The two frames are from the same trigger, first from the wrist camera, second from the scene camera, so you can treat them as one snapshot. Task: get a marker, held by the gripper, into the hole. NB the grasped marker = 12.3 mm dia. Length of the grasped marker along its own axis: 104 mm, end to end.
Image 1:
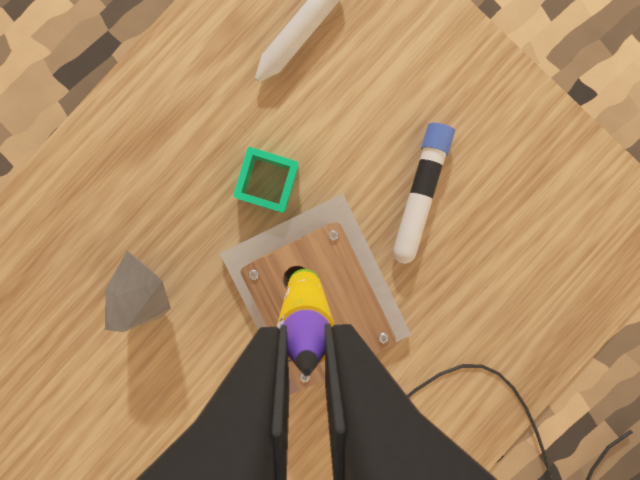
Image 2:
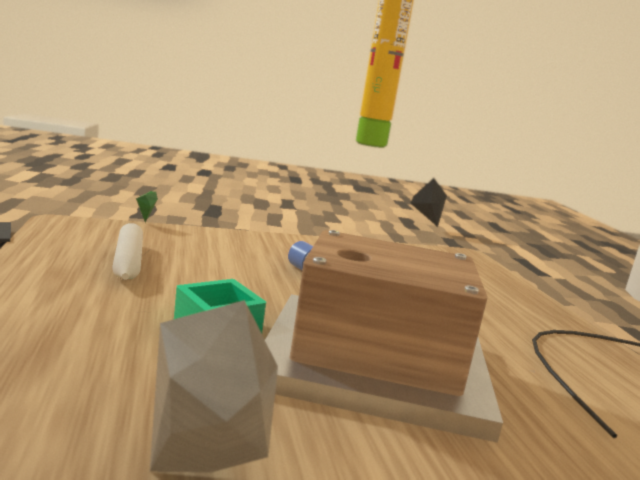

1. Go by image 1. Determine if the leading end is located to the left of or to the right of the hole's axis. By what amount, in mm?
Right, 4 mm

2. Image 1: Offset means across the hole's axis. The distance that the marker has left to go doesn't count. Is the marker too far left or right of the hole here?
right

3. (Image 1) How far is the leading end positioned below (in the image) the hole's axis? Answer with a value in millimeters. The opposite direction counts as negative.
-3

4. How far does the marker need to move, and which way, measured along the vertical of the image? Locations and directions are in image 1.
3 mm toward the bottom
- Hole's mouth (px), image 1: (296, 279)
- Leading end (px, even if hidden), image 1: (304, 284)
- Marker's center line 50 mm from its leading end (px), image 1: (305, 308)
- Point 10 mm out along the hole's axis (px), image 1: (296, 282)
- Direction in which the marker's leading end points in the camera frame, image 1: [-0.04, -0.03, 1.00]
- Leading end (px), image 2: (371, 145)
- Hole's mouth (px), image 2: (354, 255)
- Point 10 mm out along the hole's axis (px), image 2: (358, 231)
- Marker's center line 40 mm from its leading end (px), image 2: (390, 35)
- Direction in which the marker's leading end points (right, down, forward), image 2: [-0.15, 0.95, 0.27]
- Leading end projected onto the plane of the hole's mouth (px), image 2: (352, 251)
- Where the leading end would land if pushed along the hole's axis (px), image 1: (304, 273)
